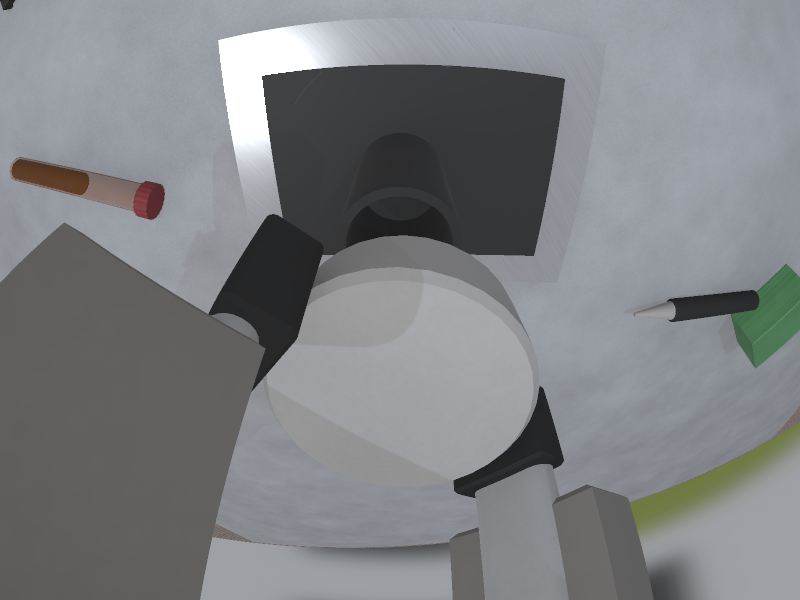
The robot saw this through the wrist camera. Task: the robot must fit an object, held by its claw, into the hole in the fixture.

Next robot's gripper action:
Swing the object's back end 3° to the right and 14° further from the camera, pivoting on its tip. Shift the object 2.1 mm to the left and 2.5 mm nearer to the camera. Then slide it straight in.
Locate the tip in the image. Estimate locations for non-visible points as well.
(409, 283)
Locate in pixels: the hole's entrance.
(399, 245)
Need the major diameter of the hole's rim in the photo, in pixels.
107
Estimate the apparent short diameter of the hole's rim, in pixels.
91
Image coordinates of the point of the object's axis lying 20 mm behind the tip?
(405, 332)
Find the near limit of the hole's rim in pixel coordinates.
(398, 196)
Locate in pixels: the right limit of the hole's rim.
(453, 245)
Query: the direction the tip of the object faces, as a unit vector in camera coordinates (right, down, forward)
[0.06, -0.42, 0.90]
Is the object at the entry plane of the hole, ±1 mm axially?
No
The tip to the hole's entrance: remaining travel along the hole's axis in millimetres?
11.2 mm
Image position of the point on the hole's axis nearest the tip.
(399, 274)
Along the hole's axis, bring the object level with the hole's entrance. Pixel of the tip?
(408, 255)
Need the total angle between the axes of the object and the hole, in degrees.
15
